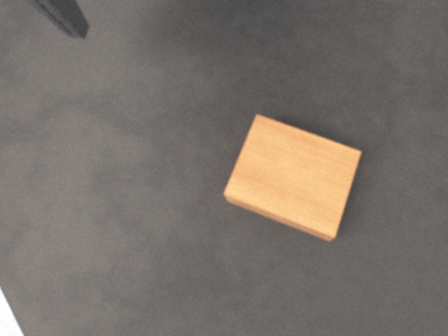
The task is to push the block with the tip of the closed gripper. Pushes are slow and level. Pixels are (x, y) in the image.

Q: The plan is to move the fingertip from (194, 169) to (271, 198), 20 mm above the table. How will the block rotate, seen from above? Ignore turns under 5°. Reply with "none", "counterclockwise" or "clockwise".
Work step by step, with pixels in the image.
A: In the image, it goes mostly right.
The center of mass is at (292, 177).
The push's line passes below the center of mass.
Pushing right, below the center of mass, turns it counterclockwise.
Answer: counterclockwise
